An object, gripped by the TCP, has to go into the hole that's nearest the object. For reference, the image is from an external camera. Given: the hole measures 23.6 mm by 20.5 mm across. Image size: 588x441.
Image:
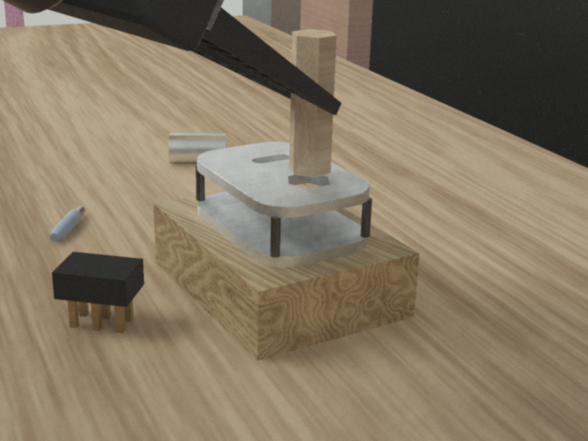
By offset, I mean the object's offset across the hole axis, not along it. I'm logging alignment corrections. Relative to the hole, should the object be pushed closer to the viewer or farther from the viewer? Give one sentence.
It should be pushed closer to the viewer.
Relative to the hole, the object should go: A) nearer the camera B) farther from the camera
A
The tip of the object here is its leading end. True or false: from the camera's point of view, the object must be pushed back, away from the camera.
False
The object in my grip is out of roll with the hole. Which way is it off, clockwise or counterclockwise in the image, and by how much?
Counterclockwise, by 11°.
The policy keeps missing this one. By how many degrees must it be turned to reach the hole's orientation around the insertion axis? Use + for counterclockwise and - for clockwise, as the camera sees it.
-11°
